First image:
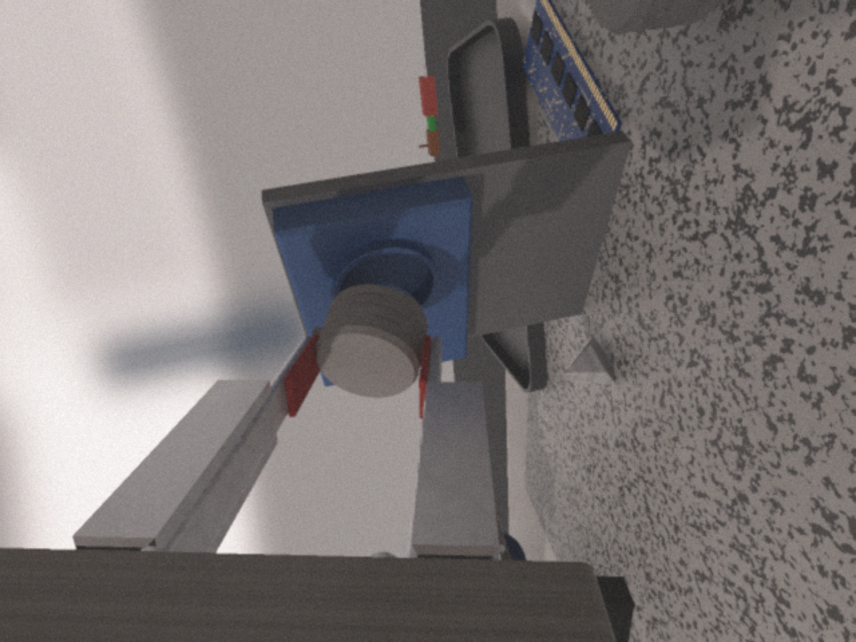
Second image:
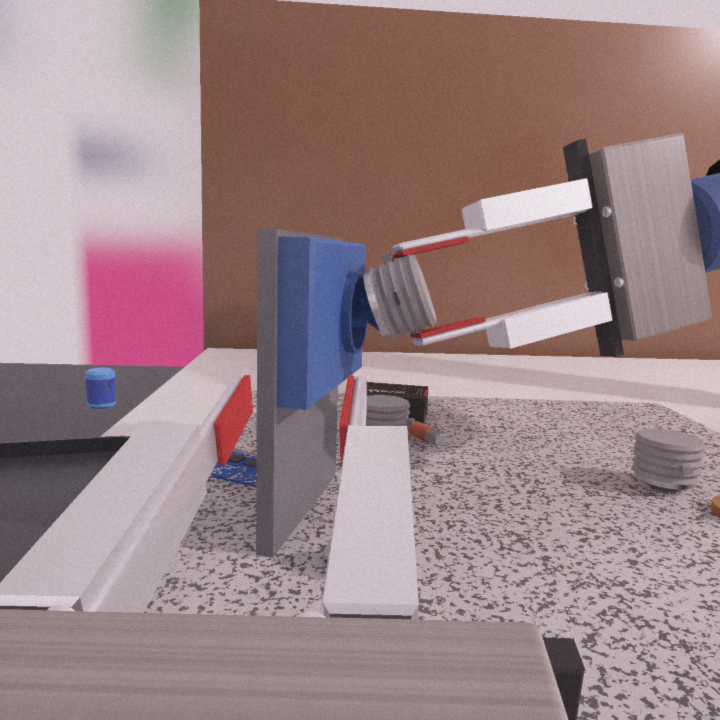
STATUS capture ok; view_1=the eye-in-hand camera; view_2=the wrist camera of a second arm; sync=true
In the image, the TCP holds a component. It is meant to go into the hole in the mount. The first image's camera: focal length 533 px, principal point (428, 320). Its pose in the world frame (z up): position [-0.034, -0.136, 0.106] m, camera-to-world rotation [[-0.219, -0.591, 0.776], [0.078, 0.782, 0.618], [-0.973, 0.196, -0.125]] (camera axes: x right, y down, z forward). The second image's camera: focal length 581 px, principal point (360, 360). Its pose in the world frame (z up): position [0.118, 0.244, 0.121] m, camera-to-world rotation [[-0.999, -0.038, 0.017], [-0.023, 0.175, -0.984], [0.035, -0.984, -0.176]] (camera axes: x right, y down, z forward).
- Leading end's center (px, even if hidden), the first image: (383, 304)
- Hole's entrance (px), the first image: (387, 289)
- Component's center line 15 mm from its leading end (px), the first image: (374, 335)
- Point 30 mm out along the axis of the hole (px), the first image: (404, 354)
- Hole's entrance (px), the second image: (360, 313)
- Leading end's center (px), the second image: (365, 309)
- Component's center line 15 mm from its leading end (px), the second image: (395, 298)
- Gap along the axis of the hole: 3 mm
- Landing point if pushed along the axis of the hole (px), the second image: (358, 308)
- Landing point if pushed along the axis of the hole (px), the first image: (381, 298)

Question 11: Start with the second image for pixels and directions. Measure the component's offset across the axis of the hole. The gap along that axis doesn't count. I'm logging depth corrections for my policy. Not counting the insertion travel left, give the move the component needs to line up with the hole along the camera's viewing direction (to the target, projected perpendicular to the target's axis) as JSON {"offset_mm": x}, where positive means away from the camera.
{"offset_mm": 4}

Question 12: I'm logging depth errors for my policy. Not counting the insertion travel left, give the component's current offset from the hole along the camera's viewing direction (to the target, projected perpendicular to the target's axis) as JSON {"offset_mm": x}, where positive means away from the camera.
{"offset_mm": -4}

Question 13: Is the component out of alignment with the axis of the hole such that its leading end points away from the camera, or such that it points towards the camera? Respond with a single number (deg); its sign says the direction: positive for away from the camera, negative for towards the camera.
-2.5

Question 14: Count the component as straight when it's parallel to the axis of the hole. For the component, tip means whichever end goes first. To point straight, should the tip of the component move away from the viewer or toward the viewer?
away

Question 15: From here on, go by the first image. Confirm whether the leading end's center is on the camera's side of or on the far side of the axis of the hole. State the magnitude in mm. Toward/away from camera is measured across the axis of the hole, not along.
4 mm to the far side
